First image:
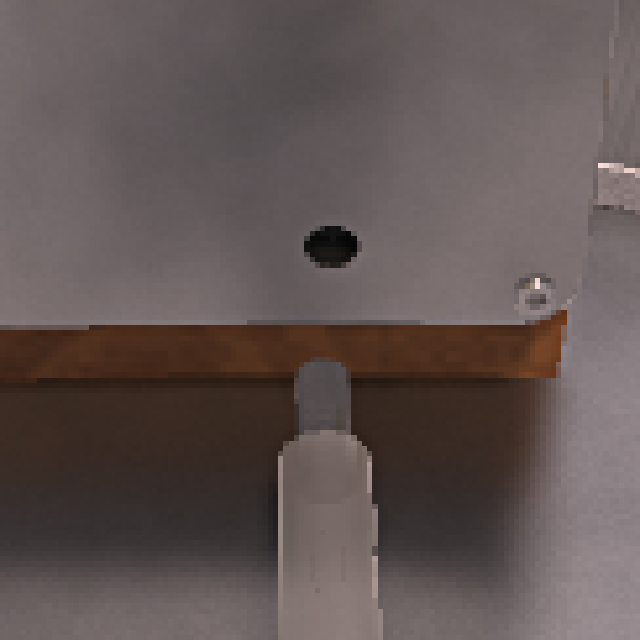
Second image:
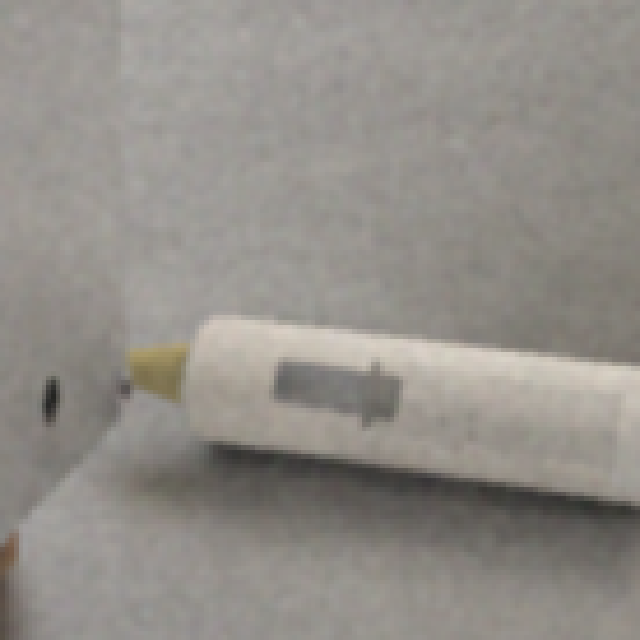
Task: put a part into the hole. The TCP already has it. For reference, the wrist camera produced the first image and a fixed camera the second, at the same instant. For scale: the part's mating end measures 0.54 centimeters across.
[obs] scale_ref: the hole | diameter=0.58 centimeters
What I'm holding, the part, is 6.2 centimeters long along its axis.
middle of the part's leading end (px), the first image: (322, 377)
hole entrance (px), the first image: (331, 247)
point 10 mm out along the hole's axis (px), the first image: (331, 302)
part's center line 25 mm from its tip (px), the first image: (328, 586)
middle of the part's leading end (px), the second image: (278, 380)
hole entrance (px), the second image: (51, 401)
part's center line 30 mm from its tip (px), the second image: (541, 421)
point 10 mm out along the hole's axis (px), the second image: (131, 407)
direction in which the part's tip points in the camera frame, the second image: [-0.92, -0.17, 0.35]
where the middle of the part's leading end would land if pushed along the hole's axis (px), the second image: (47, 362)
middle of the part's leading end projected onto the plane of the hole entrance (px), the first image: (323, 210)
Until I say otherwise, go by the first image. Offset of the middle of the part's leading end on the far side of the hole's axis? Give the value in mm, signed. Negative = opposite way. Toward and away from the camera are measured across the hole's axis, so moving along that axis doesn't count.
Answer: -5.2
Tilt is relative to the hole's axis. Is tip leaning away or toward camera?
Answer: toward
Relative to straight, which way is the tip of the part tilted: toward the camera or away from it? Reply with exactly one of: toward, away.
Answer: toward
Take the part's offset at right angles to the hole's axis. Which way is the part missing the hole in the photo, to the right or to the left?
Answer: It's missing it to the left.
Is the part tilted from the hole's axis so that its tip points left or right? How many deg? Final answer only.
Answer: left, 2°
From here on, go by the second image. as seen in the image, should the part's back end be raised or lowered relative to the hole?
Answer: it should be raised.
